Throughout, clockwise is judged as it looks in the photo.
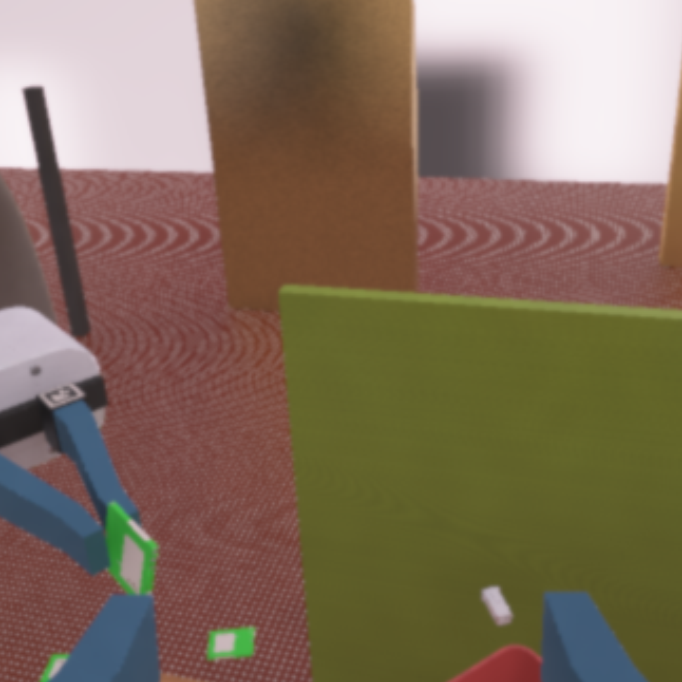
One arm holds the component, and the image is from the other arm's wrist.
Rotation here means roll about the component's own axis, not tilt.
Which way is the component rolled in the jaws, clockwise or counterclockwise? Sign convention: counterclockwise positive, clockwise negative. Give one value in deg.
-16
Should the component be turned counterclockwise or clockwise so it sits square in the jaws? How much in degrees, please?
counterclockwise, 16°
